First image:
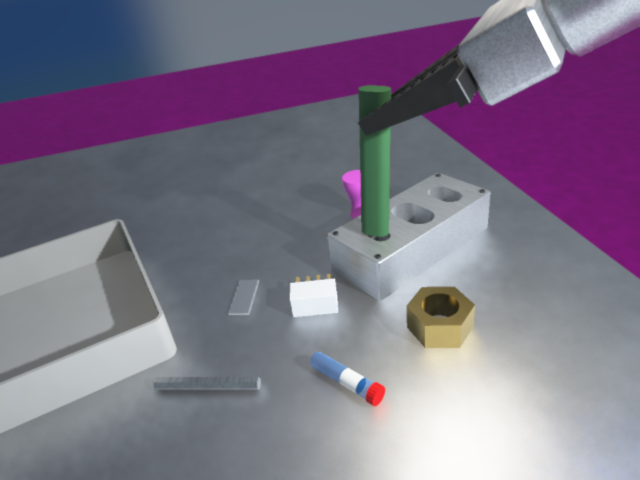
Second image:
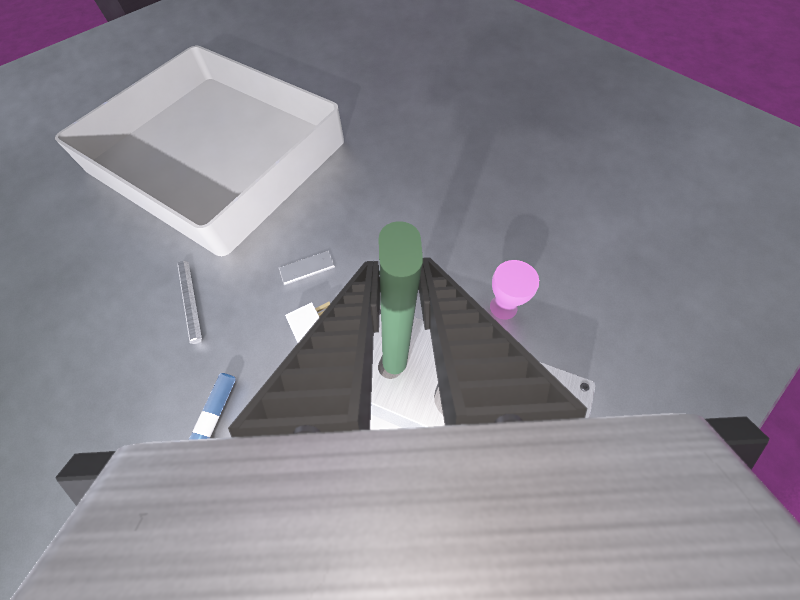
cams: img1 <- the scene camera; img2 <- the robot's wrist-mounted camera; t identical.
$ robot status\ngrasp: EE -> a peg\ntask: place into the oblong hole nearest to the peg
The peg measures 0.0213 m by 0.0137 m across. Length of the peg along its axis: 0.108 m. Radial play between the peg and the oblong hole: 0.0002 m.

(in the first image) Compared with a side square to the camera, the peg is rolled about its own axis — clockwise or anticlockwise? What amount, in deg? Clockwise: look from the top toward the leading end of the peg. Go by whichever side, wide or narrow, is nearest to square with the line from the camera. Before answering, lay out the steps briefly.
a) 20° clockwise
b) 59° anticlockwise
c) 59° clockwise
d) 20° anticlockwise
Across its leading end, its midline runs from (362, 228) to (388, 233)
Square to the camera, that would run from (361, 231) to (389, 231)
So it's rolled about 20° clockwise
So: a
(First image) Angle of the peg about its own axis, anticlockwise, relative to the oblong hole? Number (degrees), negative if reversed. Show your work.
Across its leading end, its midline runs from (362, 228) to (388, 233)
Matched to the oblong hole, that would run from (365, 226) to (385, 236)
So it's rolled about 25° anticlockwise
So: 25
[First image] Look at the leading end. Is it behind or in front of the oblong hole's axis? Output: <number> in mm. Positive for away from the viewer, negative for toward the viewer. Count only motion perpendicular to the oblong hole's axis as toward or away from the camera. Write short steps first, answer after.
The first image: leading end at (375, 231), oblong hole at (377, 234)
The second image: leading end at (394, 355), oblong hole at (393, 360)
Let g be the gap along the axis, d the offset away from the first image's camera, and s the offset to the right in the first image
s ≈ -1.6 mm
In the first image it looks 2.4 mm out along the axis: 0.83 g + 0.55 d = 2.4
In the second image it looks 1.1 mm across the axis (right is positive): 0.96 d + 0.29 s = 1.1
Solving: g = 1.8 mm, d = 1.6 mm
So: 1.6
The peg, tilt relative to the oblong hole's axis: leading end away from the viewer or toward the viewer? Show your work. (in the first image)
If it were straight, the peg would be seen about 57° from end-on
It's seen about 59° from end-on
Its top leans 59 - 57 = 2° away from the viewer, so its leading end points toward the viewer
So: Toward
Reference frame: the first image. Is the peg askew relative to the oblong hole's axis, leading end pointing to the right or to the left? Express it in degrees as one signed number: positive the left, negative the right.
3
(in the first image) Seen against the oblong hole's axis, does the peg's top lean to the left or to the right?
Right
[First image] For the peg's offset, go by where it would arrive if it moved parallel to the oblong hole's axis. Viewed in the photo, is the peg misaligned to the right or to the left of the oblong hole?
Left
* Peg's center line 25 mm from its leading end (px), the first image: (375, 202)
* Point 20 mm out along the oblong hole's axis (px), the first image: (376, 211)
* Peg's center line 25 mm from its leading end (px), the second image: (395, 340)
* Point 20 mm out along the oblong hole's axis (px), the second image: (391, 347)
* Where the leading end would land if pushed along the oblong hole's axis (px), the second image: (394, 356)
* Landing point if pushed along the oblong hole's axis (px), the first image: (375, 233)
